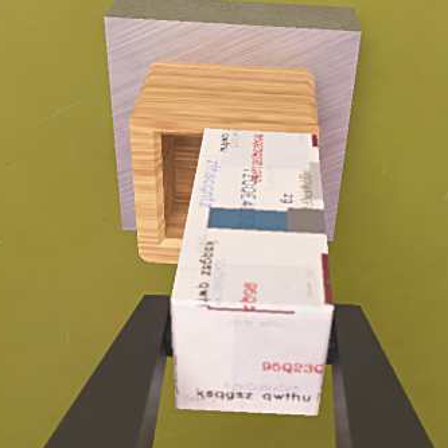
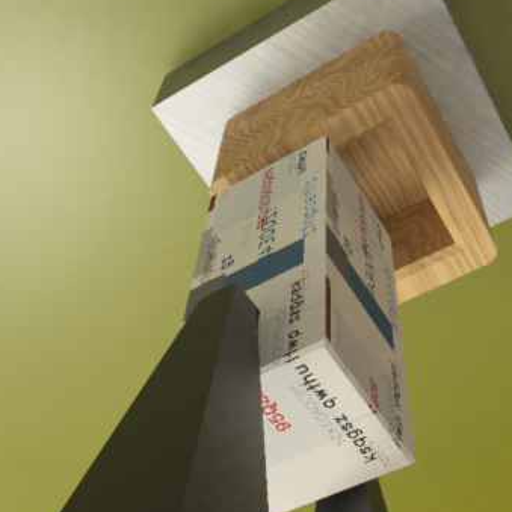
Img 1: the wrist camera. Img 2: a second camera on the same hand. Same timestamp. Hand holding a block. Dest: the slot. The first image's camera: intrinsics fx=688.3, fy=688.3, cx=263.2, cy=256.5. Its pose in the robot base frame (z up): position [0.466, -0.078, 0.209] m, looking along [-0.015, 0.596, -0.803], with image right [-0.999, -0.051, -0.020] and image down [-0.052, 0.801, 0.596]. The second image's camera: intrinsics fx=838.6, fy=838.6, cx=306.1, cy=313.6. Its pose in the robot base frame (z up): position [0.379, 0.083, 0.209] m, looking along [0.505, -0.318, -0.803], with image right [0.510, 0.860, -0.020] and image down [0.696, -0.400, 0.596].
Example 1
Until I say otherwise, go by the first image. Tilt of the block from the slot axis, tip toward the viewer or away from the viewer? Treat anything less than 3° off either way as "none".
none
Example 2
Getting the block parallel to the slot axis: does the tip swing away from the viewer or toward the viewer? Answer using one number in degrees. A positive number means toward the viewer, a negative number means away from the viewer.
0
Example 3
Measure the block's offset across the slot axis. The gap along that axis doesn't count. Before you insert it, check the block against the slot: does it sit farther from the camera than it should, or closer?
Closer
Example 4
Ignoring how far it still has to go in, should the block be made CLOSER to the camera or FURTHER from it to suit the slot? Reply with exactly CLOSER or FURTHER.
FURTHER
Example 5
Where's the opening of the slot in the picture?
(223, 195)
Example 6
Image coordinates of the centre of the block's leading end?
(258, 178)
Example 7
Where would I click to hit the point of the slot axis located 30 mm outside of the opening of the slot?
(215, 252)
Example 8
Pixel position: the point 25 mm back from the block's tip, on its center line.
(256, 225)
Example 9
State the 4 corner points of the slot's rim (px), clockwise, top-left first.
(159, 137), (288, 144), (279, 248), (164, 241)
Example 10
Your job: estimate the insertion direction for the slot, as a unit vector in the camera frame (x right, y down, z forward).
[0.02, -0.60, 0.80]
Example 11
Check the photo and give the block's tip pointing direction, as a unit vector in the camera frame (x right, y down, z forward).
[0.02, -0.60, 0.80]
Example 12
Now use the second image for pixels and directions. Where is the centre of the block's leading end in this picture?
(302, 216)
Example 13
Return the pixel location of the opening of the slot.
(355, 223)
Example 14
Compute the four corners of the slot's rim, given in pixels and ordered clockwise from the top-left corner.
(251, 199), (388, 127), (456, 247), (328, 306)
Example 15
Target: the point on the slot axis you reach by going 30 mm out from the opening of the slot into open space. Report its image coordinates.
(359, 291)
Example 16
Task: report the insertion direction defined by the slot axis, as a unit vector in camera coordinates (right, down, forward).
[0.02, -0.60, 0.80]
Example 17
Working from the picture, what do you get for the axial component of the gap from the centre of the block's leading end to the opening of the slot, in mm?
4.4
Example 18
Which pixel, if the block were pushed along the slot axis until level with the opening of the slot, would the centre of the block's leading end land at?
(302, 207)
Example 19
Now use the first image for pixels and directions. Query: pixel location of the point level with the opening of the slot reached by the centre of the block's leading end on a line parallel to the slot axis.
(258, 171)
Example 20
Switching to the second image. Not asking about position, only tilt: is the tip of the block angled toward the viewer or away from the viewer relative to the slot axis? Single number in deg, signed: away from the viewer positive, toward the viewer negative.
0
